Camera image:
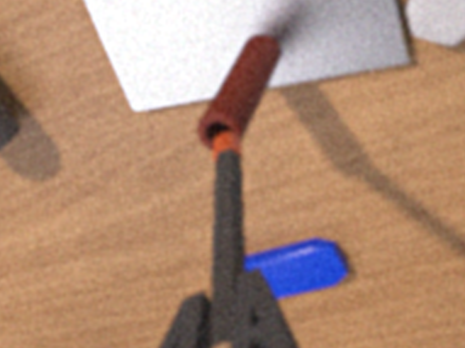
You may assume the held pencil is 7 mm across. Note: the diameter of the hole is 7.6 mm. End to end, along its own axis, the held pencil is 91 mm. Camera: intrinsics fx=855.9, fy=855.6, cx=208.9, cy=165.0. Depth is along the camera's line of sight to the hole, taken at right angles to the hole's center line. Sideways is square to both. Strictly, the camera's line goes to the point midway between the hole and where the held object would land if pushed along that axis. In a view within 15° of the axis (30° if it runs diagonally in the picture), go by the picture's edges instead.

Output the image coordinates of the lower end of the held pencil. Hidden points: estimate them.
(228, 144)
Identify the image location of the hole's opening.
(219, 134)
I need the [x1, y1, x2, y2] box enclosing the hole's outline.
[204, 120, 233, 146]
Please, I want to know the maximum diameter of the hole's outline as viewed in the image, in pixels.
31 px
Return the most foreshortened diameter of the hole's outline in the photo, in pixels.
25 px
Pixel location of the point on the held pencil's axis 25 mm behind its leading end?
(228, 192)
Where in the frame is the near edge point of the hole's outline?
(224, 122)
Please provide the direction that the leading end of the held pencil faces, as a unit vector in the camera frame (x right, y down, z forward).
[0.02, -0.45, 0.89]
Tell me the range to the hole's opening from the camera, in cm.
21.2 cm
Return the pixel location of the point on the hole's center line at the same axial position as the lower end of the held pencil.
(216, 138)
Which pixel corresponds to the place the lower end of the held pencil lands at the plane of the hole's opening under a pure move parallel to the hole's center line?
(230, 139)
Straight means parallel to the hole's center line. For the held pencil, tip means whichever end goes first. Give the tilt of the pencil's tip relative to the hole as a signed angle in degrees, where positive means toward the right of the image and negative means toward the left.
-10.8°
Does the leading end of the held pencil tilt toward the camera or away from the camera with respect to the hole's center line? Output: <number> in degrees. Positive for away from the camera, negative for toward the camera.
+14.5
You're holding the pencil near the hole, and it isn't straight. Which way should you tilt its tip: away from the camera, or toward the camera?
toward
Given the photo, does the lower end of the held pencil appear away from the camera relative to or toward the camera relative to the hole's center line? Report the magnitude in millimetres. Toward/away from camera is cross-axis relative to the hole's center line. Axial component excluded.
away, 0.1 mm
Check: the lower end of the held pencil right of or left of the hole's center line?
right
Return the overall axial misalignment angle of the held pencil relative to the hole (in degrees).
18.1°
